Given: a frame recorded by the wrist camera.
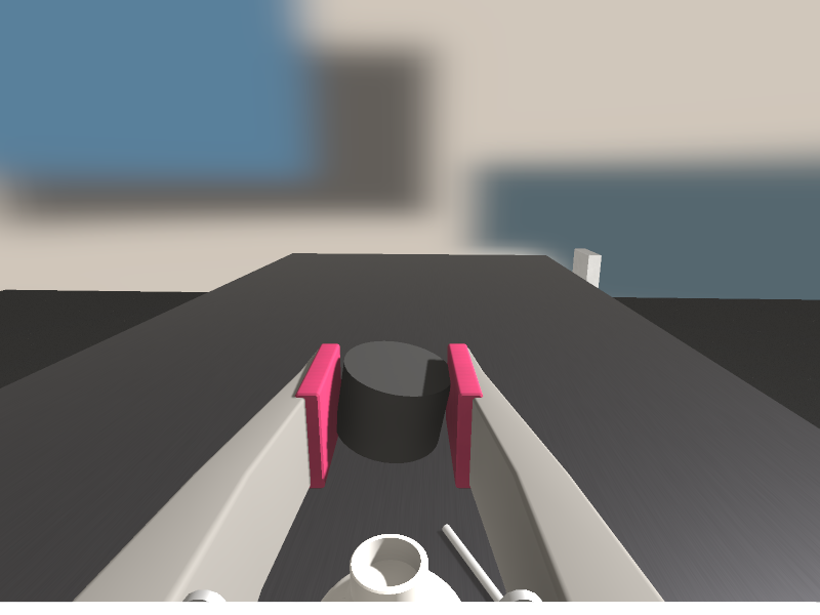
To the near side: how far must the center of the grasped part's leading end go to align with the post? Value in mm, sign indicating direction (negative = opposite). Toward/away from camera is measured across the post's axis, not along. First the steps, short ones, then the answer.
Bottom at (387, 428), post at (389, 560)
Gap along the axis ≈ 50.0 mm
Pushed straight on, it lands at (389, 562)
Its miss has a component of 1.7 px to the near side
Scale that way ≈ 2.25 px/mm
Offset = 1.7 / 2.25 = 0.8 mm
Answer: -0.8

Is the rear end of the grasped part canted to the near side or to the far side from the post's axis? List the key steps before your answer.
If it were straight, the grasped part would be seen about 61° from end-on
It's seen about 54° from end-on
Its rear end leans 61 - 54 = 7° to the near side, so its bottom points to the far side
Answer: near side
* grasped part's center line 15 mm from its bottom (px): (395, 387)
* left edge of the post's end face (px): (351, 562)
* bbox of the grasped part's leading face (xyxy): [335, 399, 438, 464]
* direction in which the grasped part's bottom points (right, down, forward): [-0.17, 0.92, 0.36]
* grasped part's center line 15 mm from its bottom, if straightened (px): (386, 384)
